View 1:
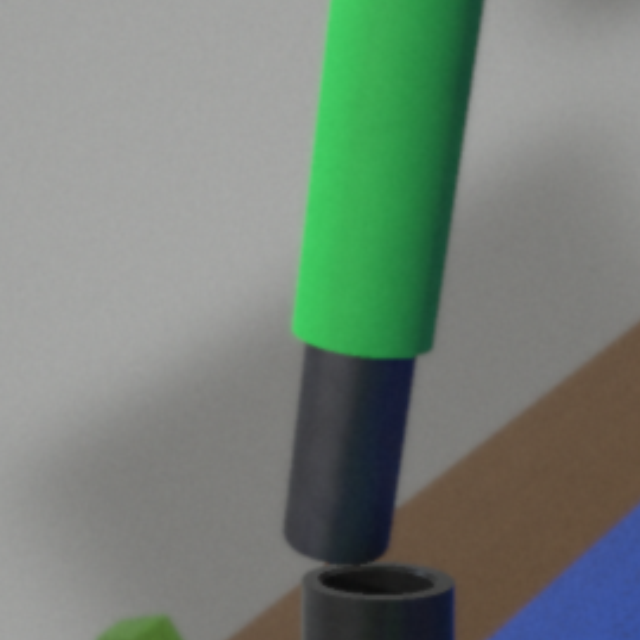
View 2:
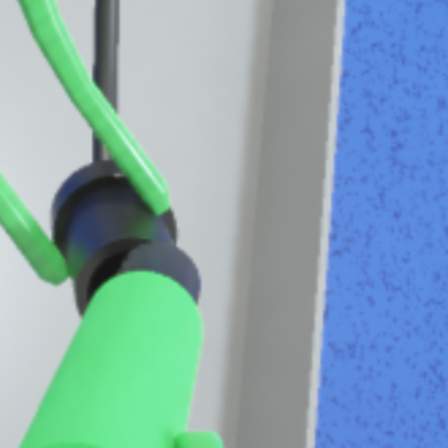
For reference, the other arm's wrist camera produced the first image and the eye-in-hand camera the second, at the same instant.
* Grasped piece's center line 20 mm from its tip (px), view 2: (142, 333)
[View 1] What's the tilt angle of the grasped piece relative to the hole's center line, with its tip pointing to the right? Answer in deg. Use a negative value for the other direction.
-7
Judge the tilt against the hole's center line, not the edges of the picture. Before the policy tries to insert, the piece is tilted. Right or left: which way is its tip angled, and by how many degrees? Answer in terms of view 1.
Left, 7 degrees
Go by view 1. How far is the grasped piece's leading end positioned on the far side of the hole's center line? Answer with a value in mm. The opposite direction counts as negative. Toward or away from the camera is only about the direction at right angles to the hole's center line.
-0.8
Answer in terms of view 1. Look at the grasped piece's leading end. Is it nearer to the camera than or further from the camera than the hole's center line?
Nearer
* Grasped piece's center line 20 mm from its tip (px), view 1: (364, 322)
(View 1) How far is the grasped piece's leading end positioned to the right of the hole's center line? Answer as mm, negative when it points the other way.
-3.7
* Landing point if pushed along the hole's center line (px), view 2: (155, 270)
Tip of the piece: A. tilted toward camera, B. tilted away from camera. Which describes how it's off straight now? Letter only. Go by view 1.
B
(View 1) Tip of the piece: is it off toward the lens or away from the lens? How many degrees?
Away from the lens, 12°
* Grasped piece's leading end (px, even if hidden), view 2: (159, 282)
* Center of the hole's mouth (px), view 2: (132, 293)
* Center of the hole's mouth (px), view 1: (377, 579)
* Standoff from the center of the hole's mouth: 3.5 mm
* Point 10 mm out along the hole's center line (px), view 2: (142, 327)
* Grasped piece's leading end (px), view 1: (335, 541)
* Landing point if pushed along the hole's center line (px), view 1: (335, 580)
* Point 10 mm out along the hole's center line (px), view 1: (378, 466)
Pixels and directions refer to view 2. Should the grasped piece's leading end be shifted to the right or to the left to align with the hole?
Left
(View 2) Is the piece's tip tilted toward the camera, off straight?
No.
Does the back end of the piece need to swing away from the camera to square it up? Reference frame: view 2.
Yes
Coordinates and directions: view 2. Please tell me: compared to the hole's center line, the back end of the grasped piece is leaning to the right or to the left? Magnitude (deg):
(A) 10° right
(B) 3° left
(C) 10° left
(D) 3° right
C
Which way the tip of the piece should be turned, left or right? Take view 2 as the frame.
It should be turned to the left.
